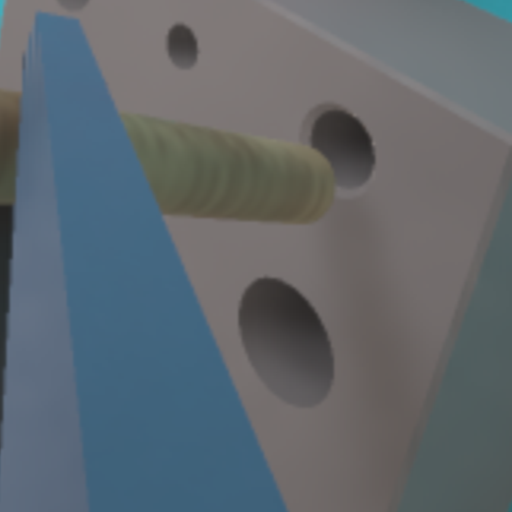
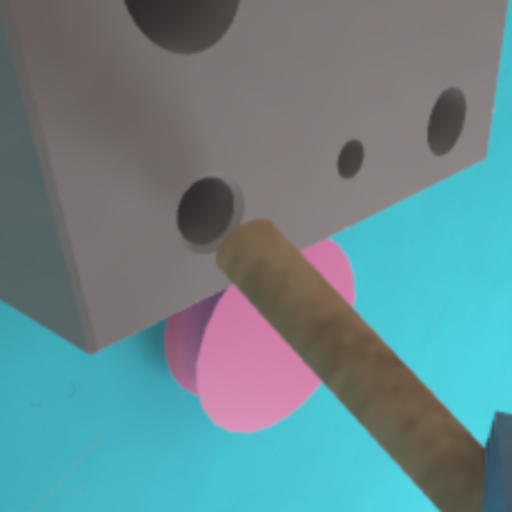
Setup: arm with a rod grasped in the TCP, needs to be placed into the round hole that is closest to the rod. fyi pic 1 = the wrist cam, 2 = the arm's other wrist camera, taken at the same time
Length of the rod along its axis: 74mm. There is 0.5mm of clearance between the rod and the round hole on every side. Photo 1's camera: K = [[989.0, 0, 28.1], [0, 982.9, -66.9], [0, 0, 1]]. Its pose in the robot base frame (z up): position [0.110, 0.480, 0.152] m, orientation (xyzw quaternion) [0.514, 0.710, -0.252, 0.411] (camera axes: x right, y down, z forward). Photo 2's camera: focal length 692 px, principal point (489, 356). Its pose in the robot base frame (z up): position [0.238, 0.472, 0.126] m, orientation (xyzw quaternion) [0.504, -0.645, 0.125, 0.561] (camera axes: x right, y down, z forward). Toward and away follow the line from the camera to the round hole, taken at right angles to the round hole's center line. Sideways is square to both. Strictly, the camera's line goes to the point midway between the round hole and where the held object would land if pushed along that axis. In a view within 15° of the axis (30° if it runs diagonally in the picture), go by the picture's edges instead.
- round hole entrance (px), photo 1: (336, 150)
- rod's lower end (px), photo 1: (298, 184)
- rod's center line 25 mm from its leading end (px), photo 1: (197, 171)
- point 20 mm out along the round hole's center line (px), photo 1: (237, 177)
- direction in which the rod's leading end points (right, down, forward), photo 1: [0.68, 0.24, 0.69]
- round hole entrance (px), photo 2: (211, 213)
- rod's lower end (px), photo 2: (245, 245)
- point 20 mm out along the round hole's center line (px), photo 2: (302, 256)
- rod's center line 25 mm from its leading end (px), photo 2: (350, 358)
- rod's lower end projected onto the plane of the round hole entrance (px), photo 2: (191, 219)
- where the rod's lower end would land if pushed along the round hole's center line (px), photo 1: (356, 167)
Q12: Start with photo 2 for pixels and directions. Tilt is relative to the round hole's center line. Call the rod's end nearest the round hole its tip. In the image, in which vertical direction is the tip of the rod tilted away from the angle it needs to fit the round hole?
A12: Up
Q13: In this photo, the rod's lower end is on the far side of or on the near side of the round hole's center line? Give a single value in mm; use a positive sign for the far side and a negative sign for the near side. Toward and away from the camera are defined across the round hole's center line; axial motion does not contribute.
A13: -3.4
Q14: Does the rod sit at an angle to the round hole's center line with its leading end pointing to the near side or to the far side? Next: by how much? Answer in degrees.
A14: 9 degrees to the near side
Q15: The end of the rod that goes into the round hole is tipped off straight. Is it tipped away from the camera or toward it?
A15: toward
